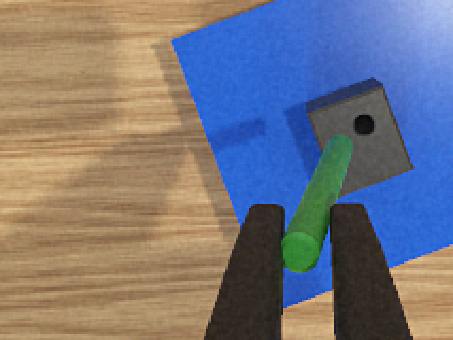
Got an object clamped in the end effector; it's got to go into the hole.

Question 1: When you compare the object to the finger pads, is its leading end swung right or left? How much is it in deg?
right, 8 degrees

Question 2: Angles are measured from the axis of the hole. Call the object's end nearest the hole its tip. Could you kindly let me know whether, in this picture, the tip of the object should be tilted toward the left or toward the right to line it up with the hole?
The tip should be tilted toward the left.

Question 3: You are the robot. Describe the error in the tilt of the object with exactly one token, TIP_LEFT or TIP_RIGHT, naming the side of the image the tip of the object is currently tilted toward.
TIP_RIGHT

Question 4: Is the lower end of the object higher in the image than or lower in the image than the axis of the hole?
higher

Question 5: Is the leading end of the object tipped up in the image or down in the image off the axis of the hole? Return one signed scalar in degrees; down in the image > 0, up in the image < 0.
-3
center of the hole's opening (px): (364, 124)
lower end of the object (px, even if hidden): (340, 146)
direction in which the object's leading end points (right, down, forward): [0.12, -0.04, 0.99]
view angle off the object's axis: 14 degrees
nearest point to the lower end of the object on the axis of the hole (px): (381, 159)
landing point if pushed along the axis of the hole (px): (332, 114)
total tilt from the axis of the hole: 8 degrees
